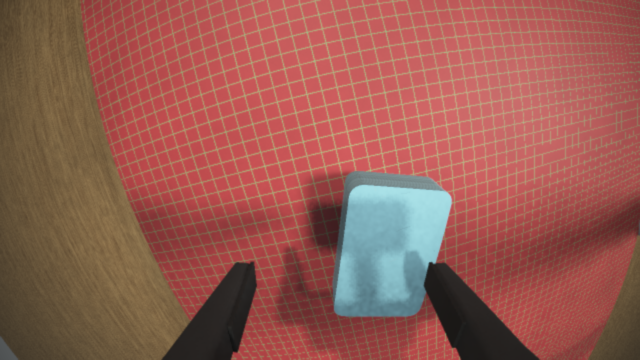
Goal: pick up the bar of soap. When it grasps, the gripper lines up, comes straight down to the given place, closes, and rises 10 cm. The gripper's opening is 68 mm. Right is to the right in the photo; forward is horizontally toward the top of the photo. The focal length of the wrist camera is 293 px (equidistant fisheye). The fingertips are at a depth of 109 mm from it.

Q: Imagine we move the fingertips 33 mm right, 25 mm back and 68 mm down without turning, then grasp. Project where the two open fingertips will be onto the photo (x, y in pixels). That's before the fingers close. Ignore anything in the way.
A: [331, 243] and [433, 241]

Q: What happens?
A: It's held firmly, and lifts cleanly.

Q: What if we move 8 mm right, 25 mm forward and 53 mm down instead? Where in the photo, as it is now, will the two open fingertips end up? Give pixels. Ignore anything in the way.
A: [288, 174] and [415, 177]

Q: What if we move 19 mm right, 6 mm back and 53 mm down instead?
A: [308, 227] and [425, 227]
